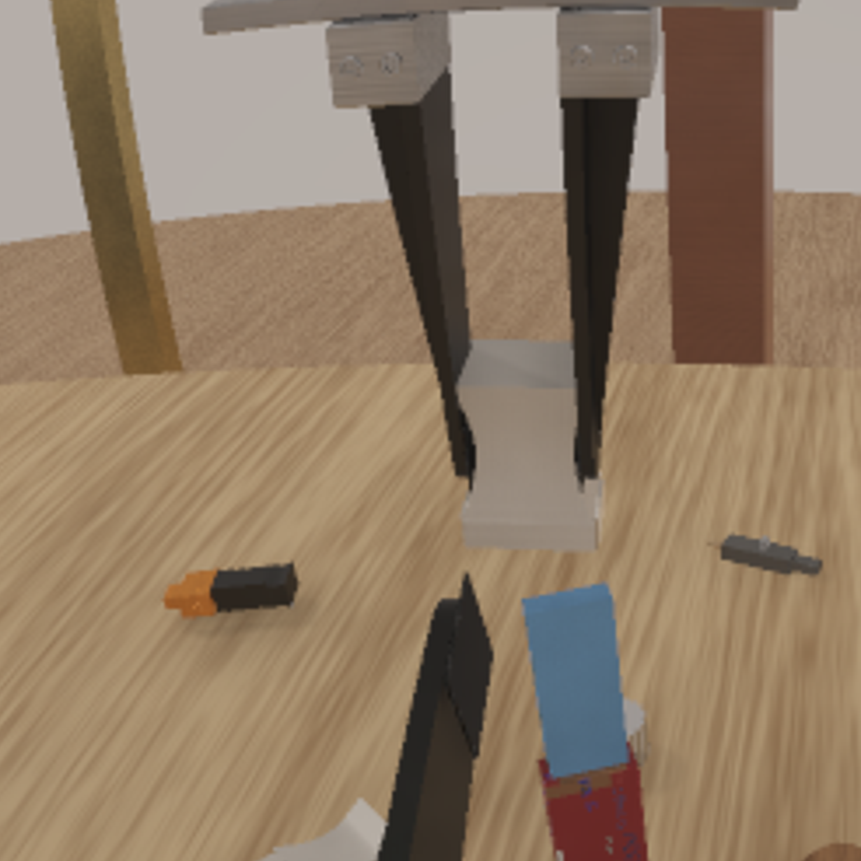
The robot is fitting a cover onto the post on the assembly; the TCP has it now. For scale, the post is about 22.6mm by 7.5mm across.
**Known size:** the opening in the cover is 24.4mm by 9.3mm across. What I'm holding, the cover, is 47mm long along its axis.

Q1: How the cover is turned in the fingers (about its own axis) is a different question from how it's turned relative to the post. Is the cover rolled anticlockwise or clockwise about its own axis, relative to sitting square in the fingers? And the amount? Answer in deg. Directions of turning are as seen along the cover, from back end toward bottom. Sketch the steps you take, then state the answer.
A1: Across its bottom, its midline runs from [469, 526] to [601, 530]
Square in the fingers, that would run from [469, 526] to [601, 530]
So it's rolled about 0°
=> 0°
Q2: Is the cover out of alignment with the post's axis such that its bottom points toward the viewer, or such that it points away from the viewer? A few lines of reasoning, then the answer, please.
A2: Bottom at [534, 528]
30 mm back along its center line: [529, 425]
If it were straight, that would be at [522, 420]
The difference has a component of 5.2 px toward the viewer
At about 1.74 px/mm, that's 5.2 / 1.74 = 3.0 mm
Its back end leans asin(3.0 / 30) = 6° that way, so its bottom points away from the viewer
=> away
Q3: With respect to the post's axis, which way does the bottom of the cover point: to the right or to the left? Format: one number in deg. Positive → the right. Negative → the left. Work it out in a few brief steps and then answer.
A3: Bottom at [534, 528]
30 mm back along its center line: [529, 425]
If it were straight, that would be at [522, 420]
The difference has a component of 6.6 px to the right
At about 4.19 px/mm, that's 6.6 / 4.19 = 1.6 mm
Its back end leans asin(1.6 / 30) = 3° that way, so its bottom points to the left
=> -3
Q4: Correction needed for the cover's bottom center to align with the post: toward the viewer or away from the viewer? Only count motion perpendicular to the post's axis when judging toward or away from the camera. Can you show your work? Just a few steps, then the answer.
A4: Bottom at [534, 528], post at [567, 598]
Gap along the axis ≈ 18.4 mm
Pushed straight on, it lands at [542, 588]
Its miss has a component of 12.5 px away from the viewer
Scale that way ≈ 2.12 px/mm
Offset = 12.5 / 2.12 = 5.9 mm
=> toward
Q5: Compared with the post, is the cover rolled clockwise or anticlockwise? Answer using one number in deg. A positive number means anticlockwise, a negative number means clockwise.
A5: -18
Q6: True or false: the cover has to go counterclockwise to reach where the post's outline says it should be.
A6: True.
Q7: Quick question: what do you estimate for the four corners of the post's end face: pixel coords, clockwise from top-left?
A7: [521, 599], [606, 582], [613, 597], [526, 614]
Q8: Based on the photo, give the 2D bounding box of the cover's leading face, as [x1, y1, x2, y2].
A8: [462, 505, 604, 552]
